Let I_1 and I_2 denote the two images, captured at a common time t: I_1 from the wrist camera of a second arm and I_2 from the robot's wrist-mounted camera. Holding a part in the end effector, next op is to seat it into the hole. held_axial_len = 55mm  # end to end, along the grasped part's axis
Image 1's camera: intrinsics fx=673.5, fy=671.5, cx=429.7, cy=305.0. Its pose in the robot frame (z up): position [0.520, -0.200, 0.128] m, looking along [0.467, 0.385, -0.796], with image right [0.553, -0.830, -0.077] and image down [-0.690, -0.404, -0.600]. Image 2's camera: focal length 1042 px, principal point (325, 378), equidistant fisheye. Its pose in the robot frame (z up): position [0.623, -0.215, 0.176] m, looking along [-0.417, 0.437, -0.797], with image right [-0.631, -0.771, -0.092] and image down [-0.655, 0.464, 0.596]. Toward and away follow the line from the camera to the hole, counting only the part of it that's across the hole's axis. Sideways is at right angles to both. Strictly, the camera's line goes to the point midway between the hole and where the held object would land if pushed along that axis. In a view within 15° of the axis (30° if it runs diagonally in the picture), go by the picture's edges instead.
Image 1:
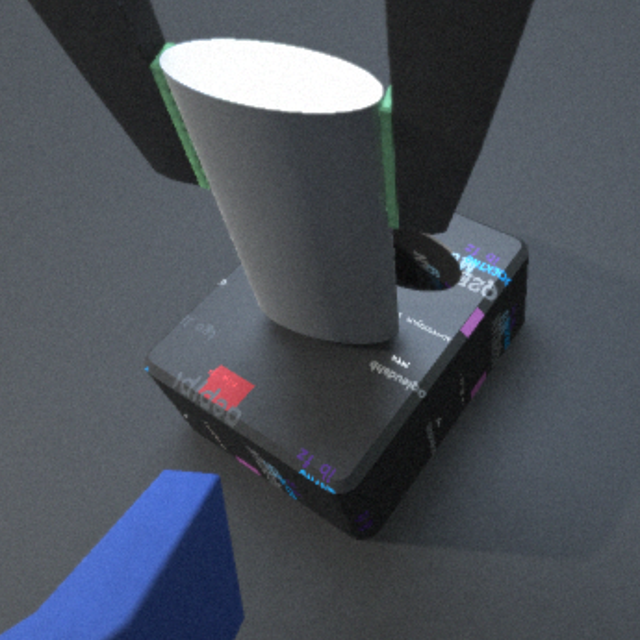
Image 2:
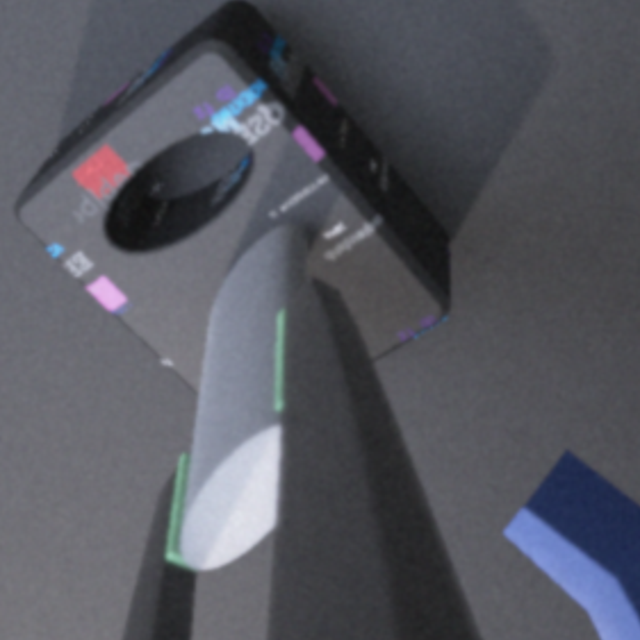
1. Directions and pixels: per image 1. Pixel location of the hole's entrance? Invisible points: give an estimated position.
(393, 250)
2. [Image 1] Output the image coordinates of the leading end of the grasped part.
(328, 314)
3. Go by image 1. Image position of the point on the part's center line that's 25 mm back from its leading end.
(307, 232)
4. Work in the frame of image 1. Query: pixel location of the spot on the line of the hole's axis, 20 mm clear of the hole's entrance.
(380, 177)
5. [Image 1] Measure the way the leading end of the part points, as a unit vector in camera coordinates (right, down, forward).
[0.00, 0.52, 0.85]
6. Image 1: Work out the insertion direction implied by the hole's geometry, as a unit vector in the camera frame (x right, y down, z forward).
[0.08, 0.60, 0.80]
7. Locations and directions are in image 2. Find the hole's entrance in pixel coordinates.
(176, 194)
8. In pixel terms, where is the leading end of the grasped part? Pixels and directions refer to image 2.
(256, 288)
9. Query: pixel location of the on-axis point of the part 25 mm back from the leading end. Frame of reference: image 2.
(251, 369)
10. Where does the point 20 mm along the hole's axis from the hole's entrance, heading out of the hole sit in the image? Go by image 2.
(147, 254)
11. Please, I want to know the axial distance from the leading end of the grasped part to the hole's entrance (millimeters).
2.7
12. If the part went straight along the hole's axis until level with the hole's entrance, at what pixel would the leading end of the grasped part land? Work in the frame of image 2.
(259, 280)
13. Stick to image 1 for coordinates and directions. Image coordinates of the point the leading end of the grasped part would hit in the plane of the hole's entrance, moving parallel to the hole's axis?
(330, 322)
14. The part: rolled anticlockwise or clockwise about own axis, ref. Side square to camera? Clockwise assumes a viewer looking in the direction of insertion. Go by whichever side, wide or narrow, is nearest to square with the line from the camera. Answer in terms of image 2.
clockwise
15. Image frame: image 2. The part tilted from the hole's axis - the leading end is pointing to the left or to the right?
left
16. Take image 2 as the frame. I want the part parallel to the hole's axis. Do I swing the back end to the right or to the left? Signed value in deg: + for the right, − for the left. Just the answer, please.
-5
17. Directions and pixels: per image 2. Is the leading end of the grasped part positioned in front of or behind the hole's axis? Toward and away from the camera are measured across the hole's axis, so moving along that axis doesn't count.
behind
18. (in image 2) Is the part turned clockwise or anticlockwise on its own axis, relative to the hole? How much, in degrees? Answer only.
19° anticlockwise
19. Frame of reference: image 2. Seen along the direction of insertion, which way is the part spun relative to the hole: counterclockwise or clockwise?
It's spun counterclockwise.
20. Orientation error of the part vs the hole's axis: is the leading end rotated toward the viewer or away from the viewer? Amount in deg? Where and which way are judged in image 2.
5° away
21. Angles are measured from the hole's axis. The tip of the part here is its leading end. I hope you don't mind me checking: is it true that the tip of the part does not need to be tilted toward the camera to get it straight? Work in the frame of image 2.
No
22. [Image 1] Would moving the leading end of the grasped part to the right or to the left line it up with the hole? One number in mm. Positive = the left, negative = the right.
-15.4
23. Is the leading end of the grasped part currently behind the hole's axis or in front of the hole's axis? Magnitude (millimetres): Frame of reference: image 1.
14.2 mm in front
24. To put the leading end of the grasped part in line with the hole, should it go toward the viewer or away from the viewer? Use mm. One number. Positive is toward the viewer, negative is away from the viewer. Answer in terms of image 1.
-14.2
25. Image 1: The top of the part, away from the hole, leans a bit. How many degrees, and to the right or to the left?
3° to the right
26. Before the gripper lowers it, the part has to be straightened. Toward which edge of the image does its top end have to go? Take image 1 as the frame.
Left
